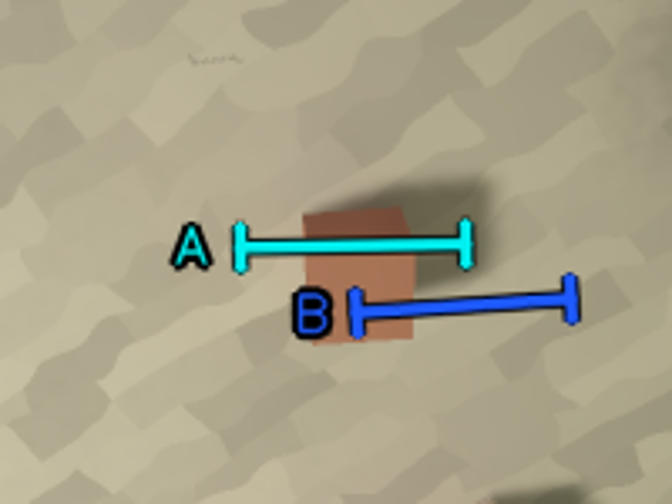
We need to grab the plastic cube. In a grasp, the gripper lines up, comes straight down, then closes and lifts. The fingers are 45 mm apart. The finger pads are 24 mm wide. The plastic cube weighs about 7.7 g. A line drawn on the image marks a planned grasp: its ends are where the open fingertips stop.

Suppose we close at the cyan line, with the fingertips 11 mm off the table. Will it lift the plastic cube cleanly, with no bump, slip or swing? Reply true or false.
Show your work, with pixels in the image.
Open fingertips: (240, 247) and (465, 243)
Way in: clear.
The fingers overlap it by 9 mm from their tips.
Width at the pads: 20 mm
Once gripped, the pads press on it head-on.
Weight: about 7.7 g
Center of mass: (356, 275), 4 mm horizontally from the middle of where it's gripped
The pads can hold that.
Answer: true
